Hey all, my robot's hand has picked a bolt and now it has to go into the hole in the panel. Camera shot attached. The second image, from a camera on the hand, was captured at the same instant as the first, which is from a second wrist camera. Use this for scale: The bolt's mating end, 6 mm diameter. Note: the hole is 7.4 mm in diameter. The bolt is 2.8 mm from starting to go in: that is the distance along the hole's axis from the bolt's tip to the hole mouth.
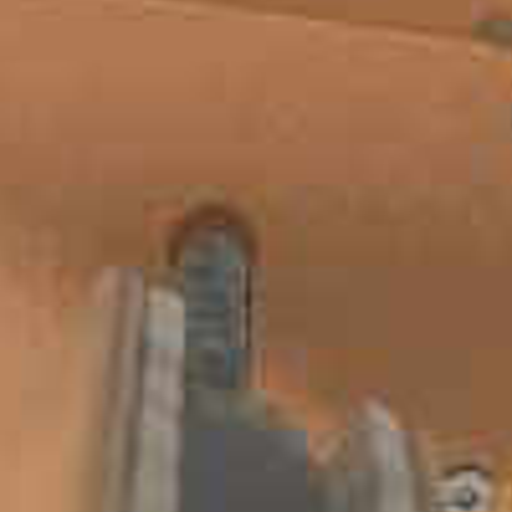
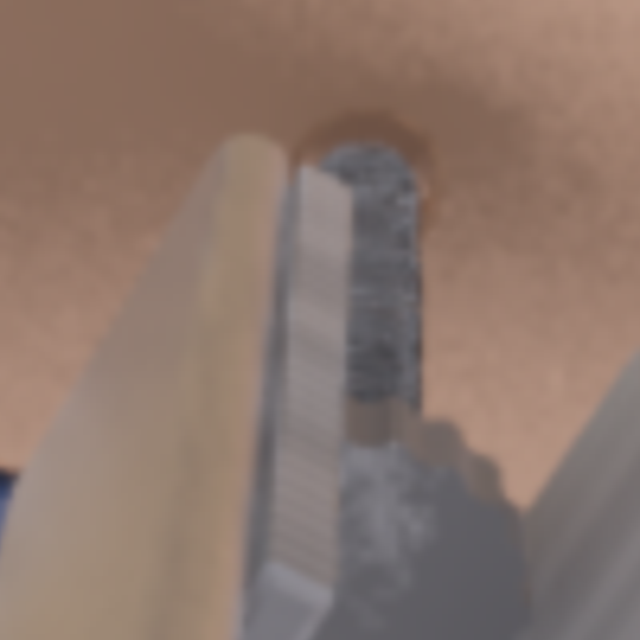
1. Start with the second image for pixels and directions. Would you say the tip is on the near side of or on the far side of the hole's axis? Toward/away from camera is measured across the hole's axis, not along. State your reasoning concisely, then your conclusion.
The second image: tip at (364, 191), hole at (367, 183)
The first image: tip at (213, 268), hole at (212, 250)
Let g be the gap along the axis, d the offset away from the second image's camera, and s the offset to the right in the second image
s ≈ -0.2 mm
In the second image it looks 0.5 mm out along the axis: 0.37 g + 0.93 d = 0.5
In the first image it looks 1.5 mm out along the axis: 0.35 g - 0.94 d - 0.02 s = 1.5
Solving: g = 2.8 mm, d = -0.6 mm
Final answer: near side
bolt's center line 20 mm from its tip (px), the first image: (212, 366)
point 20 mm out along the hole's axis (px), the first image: (210, 343)
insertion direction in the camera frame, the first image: [0.06, -0.37, 0.93]
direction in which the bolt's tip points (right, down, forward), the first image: [0.06, -0.37, 0.93]
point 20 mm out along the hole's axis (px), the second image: (361, 338)
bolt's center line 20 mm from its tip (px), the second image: (358, 351)
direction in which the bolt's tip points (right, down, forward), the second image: [0.06, -0.38, 0.92]
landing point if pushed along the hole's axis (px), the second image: (364, 172)
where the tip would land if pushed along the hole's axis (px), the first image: (213, 257)
